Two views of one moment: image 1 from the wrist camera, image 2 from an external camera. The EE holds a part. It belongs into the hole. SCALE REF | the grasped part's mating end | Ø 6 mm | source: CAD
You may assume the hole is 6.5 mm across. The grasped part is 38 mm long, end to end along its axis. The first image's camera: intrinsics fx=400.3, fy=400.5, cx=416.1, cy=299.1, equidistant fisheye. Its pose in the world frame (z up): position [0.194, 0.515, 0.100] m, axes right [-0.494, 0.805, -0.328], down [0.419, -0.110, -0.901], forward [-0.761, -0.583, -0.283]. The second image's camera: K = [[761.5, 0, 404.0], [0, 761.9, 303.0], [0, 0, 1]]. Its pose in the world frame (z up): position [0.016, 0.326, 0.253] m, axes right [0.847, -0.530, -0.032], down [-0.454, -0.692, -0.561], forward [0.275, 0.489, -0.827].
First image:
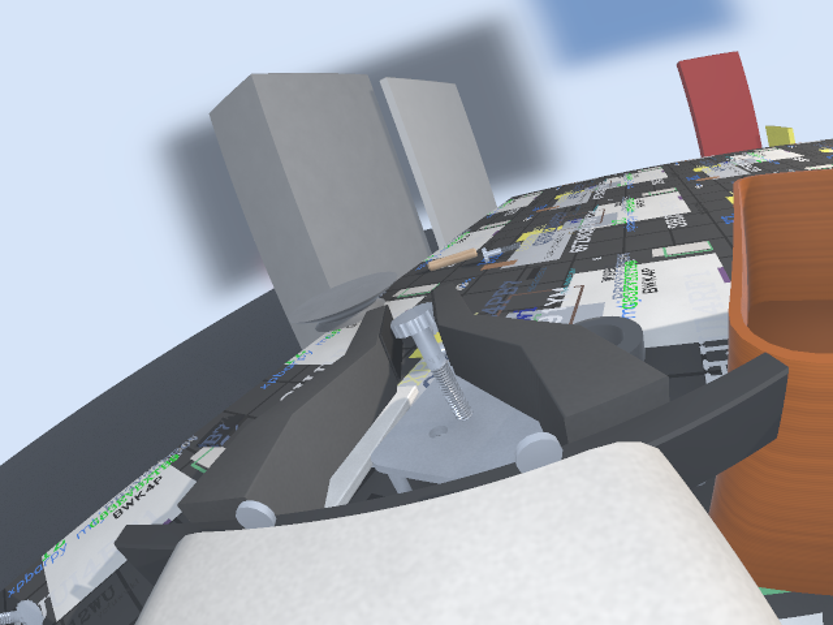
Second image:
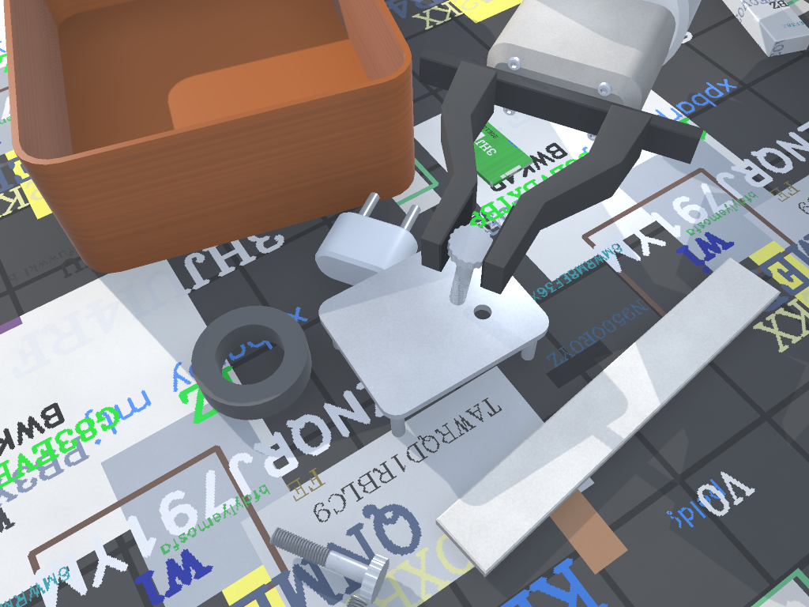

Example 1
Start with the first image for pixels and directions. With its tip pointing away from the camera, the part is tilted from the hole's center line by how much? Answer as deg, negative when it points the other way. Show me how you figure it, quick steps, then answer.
Tip at (464, 415)
30 mm back along its center line: (423, 336)
If it were straight, that would be at (435, 334)
The difference has a component of 3.5 px away from the camera
At about 1.28 px/mm, that's 3.5 / 1.28 = 2.7 mm
Its rear end leans asin(2.7 / 30) = 5° that way, so its tip points toward the camera
Answer: -5
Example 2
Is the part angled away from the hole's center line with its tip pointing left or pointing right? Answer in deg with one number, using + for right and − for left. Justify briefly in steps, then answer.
Tip at (464, 415)
30 mm back along its center line: (423, 336)
If it were straight, that would be at (435, 334)
The difference has a component of 12.4 px left
At about 3.43 px/mm, that's 12.4 / 3.43 = 3.6 mm
Its rear end leans asin(3.6 / 30) = 7° that way, so its tip points right
Answer: 7
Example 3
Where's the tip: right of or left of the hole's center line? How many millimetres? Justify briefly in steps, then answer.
Tip at (464, 415), hole at (438, 431)
Gap along the axis ≈ 2.9 mm
Pushed straight in, it lands at (467, 422)
Its miss has a component of 30.4 px right
Scale that way ≈ 3.1 px/mm
Offset = 30.4 / 3.1 = 9.8 mm
Answer: Right, 9.8 mm
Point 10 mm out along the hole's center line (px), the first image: (428, 407)
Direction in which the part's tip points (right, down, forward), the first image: [0.45, 0.87, 0.20]
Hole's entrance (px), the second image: (482, 311)
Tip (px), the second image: (457, 298)
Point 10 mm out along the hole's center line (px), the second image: (484, 296)
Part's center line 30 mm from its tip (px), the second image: (468, 256)
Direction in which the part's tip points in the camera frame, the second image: [-0.05, 0.45, 0.89]
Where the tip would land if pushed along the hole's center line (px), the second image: (457, 303)
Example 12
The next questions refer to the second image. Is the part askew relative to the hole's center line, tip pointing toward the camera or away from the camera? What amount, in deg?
Away, 7 deg
